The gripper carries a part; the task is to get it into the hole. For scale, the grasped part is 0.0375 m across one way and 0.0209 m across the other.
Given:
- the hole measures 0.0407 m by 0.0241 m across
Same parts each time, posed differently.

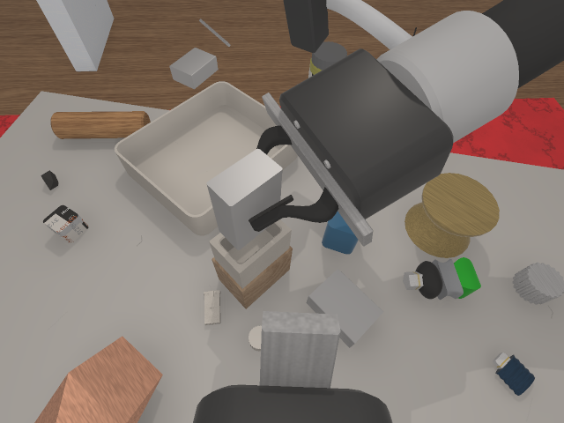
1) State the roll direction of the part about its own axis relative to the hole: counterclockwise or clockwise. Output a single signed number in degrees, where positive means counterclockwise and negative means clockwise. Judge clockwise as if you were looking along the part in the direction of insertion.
0
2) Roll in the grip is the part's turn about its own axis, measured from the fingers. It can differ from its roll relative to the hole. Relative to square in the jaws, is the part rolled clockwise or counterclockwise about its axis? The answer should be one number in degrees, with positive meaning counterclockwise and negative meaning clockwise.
16
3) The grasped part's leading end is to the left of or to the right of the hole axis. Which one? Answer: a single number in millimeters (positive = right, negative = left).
0.0
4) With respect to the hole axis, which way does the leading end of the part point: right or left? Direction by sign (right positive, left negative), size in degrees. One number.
0
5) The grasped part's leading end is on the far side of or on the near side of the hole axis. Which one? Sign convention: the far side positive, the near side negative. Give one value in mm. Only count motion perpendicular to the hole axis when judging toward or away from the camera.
-1.5
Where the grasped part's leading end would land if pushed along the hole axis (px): (251, 237)
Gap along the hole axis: 19.8 mm

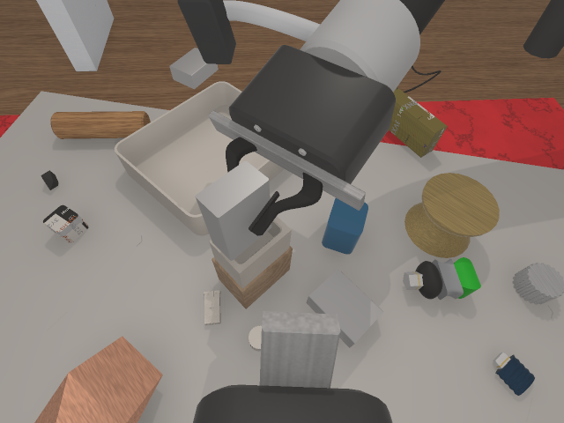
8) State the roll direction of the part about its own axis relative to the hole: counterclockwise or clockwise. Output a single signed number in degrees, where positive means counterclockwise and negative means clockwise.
1
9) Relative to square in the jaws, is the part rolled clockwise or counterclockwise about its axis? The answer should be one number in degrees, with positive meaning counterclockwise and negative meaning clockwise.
-8
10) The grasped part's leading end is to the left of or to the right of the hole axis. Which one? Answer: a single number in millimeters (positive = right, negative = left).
-5.8
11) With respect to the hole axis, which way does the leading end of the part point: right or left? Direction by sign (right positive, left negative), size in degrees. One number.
2
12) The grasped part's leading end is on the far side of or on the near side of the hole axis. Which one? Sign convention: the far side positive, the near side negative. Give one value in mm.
-4.6
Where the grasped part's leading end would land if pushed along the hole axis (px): (243, 242)
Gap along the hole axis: 11.8 mm

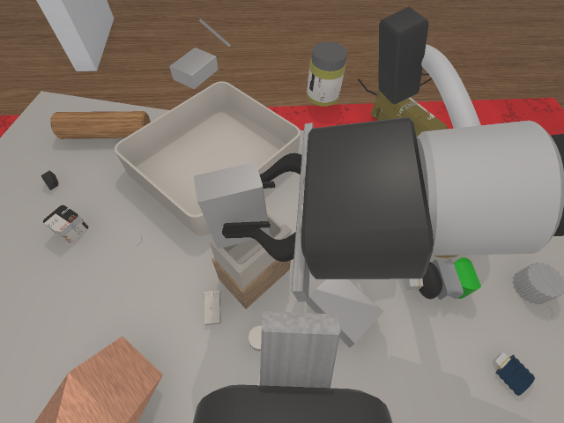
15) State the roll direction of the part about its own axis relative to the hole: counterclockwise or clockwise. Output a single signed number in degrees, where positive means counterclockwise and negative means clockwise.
-29
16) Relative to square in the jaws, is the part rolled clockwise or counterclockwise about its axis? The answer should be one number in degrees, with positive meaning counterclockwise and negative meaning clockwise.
21
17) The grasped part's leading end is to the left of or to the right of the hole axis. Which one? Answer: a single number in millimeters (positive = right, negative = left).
-6.4
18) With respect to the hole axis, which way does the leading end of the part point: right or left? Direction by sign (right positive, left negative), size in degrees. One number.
4
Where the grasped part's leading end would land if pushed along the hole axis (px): (242, 235)
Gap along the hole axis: 8.4 mm

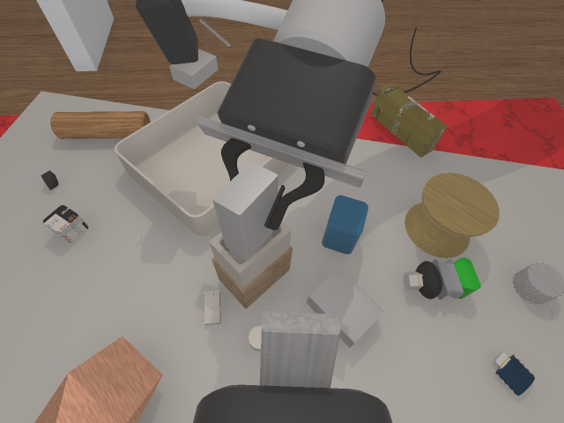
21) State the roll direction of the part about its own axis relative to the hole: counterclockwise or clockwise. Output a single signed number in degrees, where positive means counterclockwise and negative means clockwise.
11
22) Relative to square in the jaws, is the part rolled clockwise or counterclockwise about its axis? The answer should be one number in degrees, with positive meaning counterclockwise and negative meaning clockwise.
-11
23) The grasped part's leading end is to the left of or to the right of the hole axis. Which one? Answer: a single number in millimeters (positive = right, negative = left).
1.4
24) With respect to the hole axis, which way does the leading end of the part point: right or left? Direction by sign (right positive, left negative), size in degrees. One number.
2
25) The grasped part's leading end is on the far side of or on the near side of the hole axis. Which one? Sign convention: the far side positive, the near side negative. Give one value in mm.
-1.9
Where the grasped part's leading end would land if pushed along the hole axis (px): (253, 237)
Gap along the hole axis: 4.1 mm

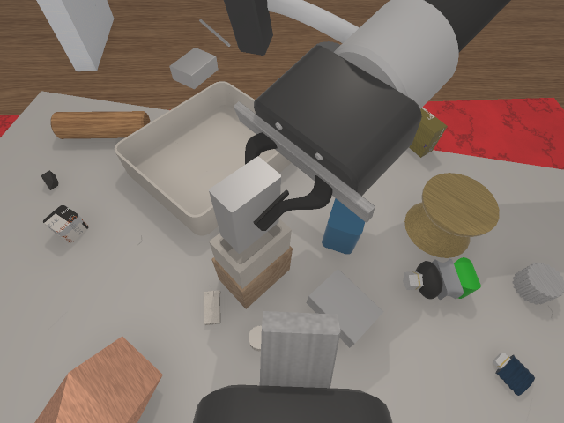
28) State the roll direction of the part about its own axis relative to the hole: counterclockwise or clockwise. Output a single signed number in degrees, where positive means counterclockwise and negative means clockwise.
0
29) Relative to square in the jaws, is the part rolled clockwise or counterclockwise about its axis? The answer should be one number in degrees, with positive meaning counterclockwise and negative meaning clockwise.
0
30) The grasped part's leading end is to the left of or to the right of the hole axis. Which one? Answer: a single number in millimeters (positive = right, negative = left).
0.0
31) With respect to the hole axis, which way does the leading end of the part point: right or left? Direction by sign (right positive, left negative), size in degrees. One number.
0
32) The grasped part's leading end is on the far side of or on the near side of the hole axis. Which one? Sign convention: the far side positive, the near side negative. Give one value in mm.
0.0
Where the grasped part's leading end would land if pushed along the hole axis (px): (250, 235)
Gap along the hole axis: 11.4 mm

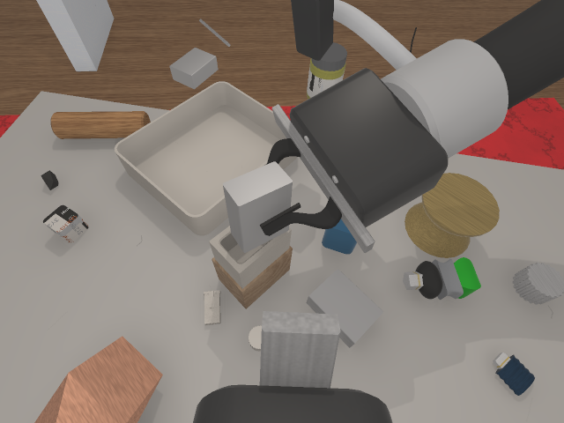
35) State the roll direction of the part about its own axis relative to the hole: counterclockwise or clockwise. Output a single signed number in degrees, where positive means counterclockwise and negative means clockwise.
-11
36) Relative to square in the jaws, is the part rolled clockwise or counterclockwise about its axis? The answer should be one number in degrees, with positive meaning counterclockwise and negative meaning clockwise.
4
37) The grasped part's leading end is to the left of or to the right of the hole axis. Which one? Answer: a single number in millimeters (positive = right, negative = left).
6.9
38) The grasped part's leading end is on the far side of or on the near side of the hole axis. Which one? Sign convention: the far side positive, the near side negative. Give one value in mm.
1.2
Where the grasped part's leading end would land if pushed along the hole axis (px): (260, 233)
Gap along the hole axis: 3.3 mm

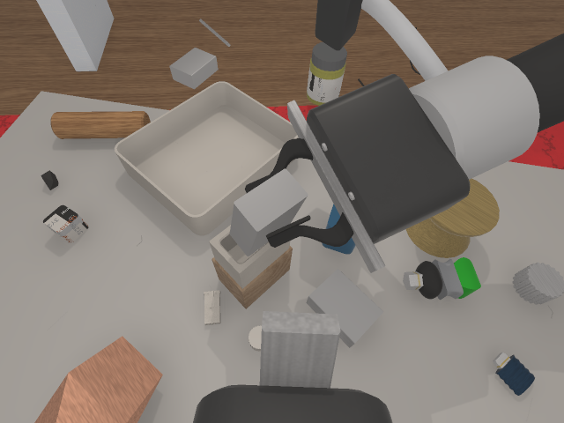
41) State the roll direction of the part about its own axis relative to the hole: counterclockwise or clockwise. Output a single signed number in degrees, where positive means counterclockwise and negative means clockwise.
-3
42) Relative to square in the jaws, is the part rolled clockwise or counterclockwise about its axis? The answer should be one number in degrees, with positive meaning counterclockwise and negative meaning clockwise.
15
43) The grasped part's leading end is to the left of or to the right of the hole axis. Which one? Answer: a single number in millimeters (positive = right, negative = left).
6.7
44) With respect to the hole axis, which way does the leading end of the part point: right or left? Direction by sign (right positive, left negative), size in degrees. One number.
-8
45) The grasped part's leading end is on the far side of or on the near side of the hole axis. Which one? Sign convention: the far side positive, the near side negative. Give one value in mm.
-3.2
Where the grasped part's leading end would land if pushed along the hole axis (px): (260, 238)
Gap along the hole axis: 13.5 mm

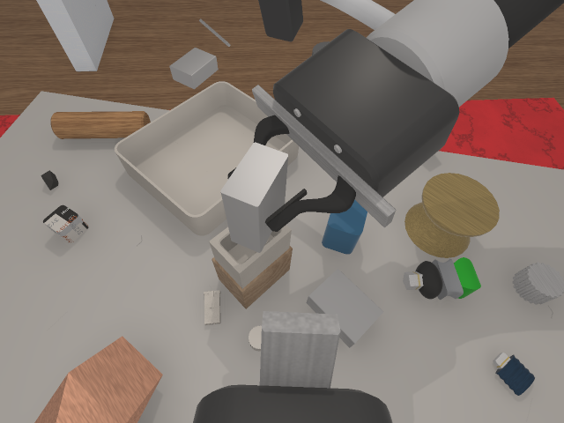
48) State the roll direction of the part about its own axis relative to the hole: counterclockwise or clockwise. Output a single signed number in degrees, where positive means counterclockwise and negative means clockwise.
22
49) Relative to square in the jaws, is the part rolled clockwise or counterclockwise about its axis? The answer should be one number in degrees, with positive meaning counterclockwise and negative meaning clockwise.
28
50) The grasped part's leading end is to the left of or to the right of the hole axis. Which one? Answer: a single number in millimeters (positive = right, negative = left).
5.9
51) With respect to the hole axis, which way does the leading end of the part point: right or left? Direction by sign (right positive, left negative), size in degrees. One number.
0
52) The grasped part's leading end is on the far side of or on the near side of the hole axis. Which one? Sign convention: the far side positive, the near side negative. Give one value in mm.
-7.0
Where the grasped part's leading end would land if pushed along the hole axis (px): (259, 243)
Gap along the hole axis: 28.6 mm
